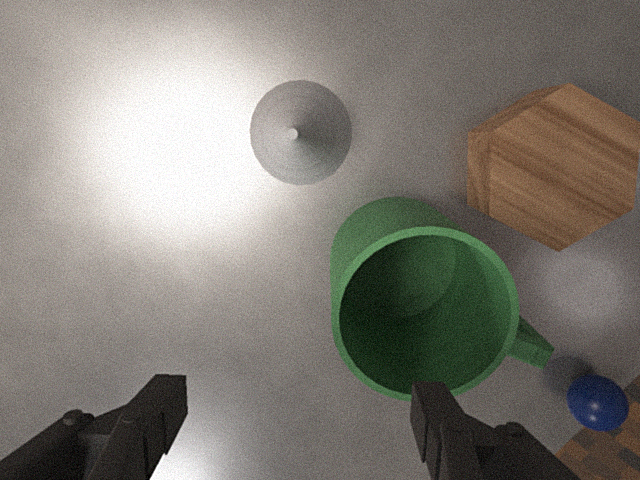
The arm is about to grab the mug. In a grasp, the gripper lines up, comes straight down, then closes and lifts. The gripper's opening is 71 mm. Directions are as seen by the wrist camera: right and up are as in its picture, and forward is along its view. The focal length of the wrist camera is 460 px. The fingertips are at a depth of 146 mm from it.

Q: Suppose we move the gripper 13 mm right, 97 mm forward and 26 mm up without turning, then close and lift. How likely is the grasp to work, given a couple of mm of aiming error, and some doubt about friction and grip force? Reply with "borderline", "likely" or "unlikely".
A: likely

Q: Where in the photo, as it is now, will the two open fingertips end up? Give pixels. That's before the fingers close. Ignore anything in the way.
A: (265, 283) and (400, 286)

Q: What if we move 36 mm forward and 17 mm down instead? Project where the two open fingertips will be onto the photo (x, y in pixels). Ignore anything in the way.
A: (213, 406) and (392, 411)

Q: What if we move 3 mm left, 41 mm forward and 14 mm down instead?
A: (209, 395) and (383, 399)

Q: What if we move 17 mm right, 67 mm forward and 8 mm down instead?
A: (266, 362) and (419, 366)

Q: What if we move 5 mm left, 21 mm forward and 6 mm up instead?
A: (189, 358) and (384, 363)

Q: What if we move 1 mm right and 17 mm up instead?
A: (189, 341) and (413, 347)

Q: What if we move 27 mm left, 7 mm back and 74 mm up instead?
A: (92, 157) and (326, 162)

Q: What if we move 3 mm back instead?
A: (184, 397) and (412, 403)

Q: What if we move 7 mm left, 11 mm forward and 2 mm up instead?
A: (176, 377) and (384, 382)
